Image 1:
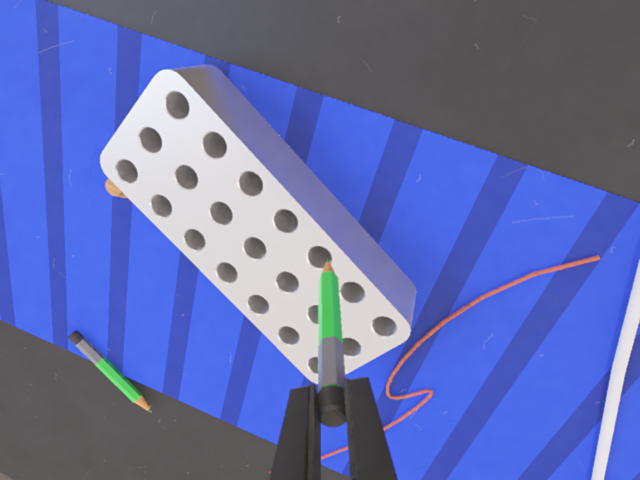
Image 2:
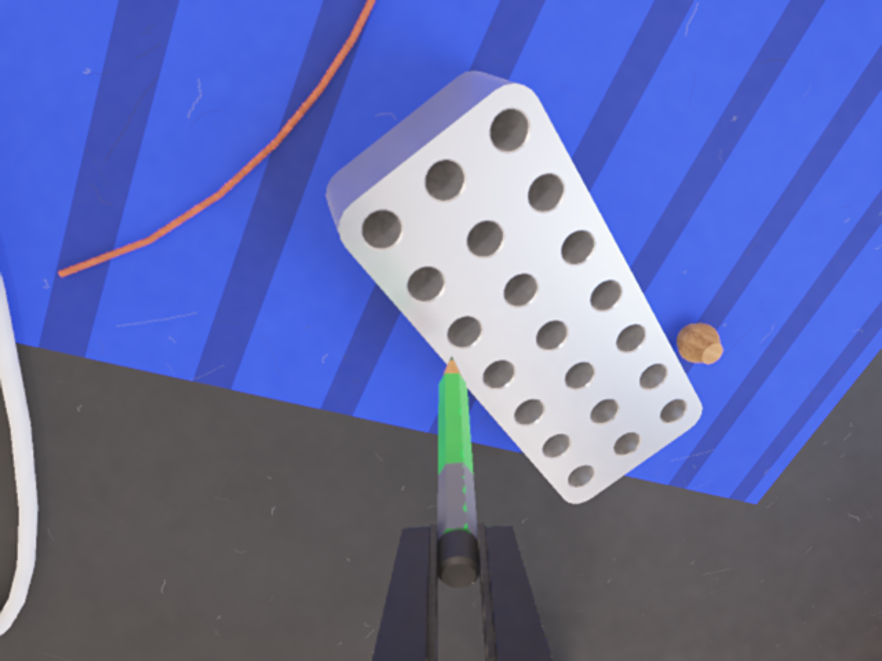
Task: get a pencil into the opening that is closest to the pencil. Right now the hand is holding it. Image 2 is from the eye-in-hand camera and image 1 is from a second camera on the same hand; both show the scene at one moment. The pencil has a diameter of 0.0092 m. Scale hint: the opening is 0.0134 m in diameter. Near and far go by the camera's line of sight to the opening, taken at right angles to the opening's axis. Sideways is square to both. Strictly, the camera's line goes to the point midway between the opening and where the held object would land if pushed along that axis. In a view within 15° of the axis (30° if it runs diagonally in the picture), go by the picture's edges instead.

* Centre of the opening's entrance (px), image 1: (319, 258)
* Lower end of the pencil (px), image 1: (327, 259)
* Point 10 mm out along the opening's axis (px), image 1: (313, 267)
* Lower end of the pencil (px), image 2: (451, 357)
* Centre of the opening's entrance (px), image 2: (465, 332)
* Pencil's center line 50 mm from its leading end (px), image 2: (454, 441)
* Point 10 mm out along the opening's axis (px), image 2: (473, 346)
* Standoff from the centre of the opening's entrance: 9.7 mm
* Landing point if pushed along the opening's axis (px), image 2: (444, 344)
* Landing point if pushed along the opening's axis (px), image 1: (332, 251)
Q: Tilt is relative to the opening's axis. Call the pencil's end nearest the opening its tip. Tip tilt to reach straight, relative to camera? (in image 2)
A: 10° toward the camera.
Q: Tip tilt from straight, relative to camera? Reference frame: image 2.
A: 10° away from the camera.
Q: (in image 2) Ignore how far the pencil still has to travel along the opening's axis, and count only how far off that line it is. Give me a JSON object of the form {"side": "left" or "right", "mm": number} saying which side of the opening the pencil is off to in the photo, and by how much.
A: {"side": "left", "mm": 8.7}
